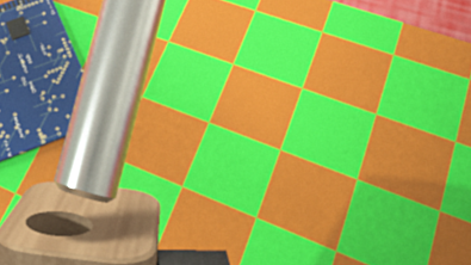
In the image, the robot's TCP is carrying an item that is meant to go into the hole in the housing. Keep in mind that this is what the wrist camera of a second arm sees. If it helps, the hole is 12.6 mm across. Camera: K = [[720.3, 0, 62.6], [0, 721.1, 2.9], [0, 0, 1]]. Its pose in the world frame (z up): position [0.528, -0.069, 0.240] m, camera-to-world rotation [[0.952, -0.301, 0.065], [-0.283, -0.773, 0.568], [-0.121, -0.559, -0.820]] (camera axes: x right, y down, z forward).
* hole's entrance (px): (59, 223)
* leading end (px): (83, 195)
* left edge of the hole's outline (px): (25, 221)
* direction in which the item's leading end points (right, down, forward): [-0.26, 0.95, -0.17]
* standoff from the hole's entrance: 6.2 mm
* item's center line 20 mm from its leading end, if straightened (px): (89, 87)
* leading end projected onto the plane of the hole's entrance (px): (81, 228)
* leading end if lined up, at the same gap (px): (60, 190)

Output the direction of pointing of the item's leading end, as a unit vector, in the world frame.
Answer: [-0.55, -0.75, -0.36]

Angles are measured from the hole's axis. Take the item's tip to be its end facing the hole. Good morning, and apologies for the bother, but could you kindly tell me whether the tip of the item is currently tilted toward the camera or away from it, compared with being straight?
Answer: Toward

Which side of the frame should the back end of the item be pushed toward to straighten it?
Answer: Left

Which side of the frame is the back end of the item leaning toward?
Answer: Right

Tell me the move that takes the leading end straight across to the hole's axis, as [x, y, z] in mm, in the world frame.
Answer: [-3.7, 2.6, -1.0]

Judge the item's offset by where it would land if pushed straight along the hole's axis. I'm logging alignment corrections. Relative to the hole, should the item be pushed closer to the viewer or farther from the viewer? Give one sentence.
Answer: It should be pushed farther from the viewer.

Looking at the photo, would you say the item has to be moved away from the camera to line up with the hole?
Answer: Yes

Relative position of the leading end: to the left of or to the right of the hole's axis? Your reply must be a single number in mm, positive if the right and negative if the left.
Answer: 4.2

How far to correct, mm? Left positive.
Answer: 4.2 mm
